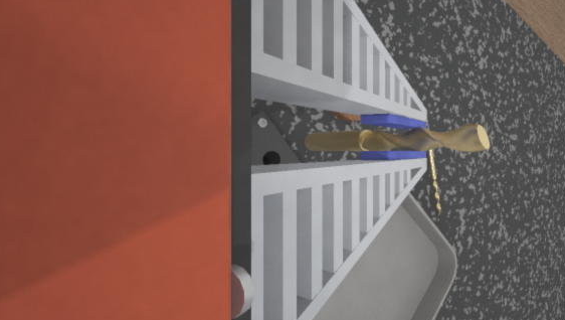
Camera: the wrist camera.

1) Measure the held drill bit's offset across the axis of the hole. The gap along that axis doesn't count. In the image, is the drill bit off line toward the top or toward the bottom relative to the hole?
Toward the top

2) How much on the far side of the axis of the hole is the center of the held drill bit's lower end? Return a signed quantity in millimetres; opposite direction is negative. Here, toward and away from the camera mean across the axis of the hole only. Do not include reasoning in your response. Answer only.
-3.7

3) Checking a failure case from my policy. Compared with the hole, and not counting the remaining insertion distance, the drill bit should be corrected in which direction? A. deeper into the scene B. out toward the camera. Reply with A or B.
A

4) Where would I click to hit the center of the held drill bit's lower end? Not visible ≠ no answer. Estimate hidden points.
[312, 141]

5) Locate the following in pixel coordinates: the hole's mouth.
[271, 159]

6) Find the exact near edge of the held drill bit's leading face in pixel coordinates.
[305, 141]

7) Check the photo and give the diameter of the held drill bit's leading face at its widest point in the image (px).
14 px

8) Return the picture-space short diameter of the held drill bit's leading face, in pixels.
13 px

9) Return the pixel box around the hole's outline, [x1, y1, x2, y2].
[262, 150, 280, 168]

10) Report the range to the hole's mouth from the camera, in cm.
21.0 cm

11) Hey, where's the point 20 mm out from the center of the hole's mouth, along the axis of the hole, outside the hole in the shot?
[288, 161]

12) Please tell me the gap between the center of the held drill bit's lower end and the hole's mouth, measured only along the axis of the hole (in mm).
49.5 mm

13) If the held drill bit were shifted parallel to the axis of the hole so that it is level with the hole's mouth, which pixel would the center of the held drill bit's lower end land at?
[265, 142]
